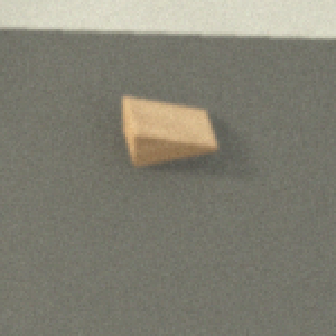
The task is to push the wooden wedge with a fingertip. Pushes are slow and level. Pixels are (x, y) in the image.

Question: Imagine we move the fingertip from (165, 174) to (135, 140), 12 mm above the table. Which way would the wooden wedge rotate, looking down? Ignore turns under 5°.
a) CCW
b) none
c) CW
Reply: c
